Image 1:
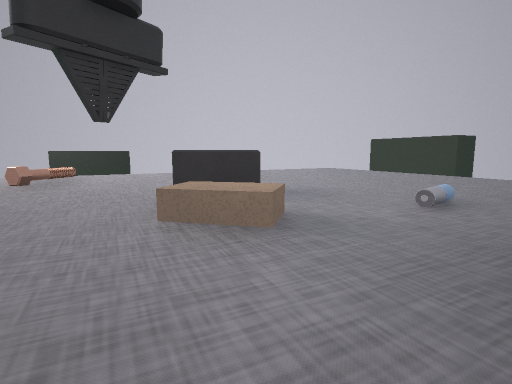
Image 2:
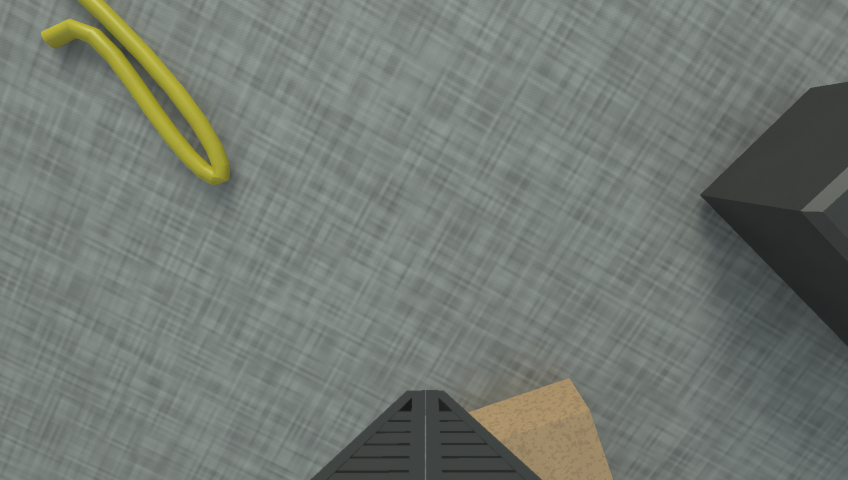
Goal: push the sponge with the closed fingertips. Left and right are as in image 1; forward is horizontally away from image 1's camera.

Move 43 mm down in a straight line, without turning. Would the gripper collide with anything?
No
